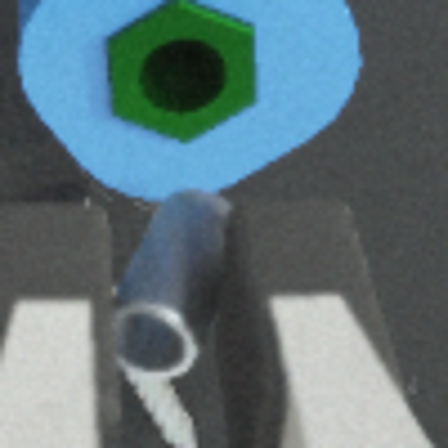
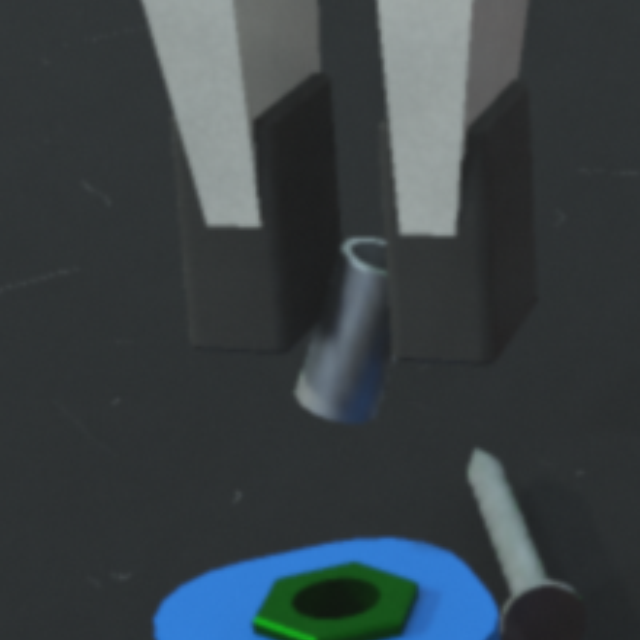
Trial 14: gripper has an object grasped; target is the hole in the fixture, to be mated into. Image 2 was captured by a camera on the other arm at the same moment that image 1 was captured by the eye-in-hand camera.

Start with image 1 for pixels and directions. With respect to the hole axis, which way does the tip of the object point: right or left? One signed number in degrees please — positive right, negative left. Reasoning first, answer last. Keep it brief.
Tip at (199, 226)
10 mm back along its center line: (169, 294)
If it were straight, that would be at (210, 295)
The difference has a component of 39.7 px left
At about 11.73 px/mm, that's 39.7 / 11.73 = 3.4 mm
Its rear end leans asin(3.4 / 10) = 20° that way, so its tip points right
Final answer: 20
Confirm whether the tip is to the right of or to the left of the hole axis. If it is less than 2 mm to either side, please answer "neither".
neither
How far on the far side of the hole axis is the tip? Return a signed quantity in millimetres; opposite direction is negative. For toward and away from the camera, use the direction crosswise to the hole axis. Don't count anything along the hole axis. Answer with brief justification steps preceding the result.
Image 1: tip at (199, 226), hole at (183, 76)
Image 2: tip at (336, 401), hole at (336, 598)
Let g be the gap along the axis, d the offset away from image 1's camera, and s the offset to the right in image 1
s ≈ -0.7 mm
In image 1 it looks 13.9 mm out along the axis: 0.52 g + 0.85 d = 13.9
In image 2 it looks 19.5 mm out along the axis: 0.89 g + 0.45 d + 0.08 s = 19.5
Solving: g = 19.8 mm, d = 4.2 mm
Final answer: 4.2
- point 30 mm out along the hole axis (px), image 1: (213, 258)
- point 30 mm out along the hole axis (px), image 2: (316, 324)
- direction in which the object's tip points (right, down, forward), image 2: [-0.33, 0.89, 0.30]
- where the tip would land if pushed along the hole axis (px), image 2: (349, 580)
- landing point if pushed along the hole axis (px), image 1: (181, 109)
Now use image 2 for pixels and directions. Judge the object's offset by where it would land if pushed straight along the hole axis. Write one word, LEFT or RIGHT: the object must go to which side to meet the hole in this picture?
LEFT
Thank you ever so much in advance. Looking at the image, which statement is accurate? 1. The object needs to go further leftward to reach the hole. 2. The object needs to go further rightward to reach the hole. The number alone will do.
1
